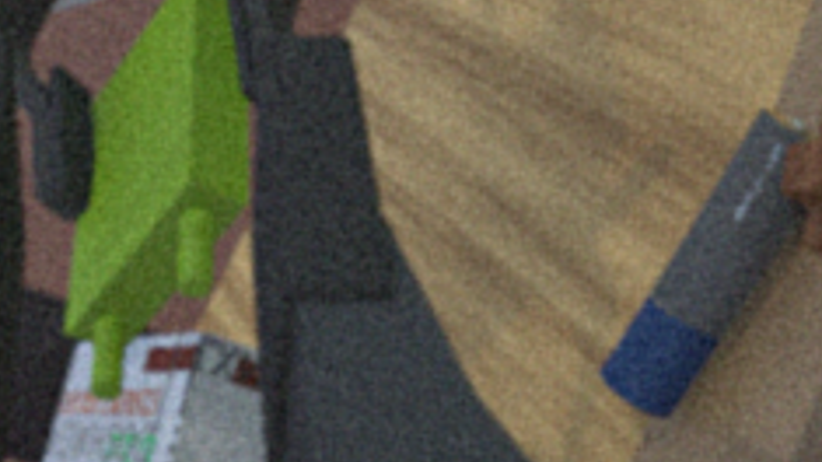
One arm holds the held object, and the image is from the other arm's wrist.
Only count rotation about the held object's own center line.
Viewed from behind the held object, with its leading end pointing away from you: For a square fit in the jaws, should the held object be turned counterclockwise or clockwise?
Counterclockwise
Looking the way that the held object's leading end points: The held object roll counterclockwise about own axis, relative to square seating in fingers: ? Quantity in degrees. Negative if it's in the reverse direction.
-25.9
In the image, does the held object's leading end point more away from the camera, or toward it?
Toward
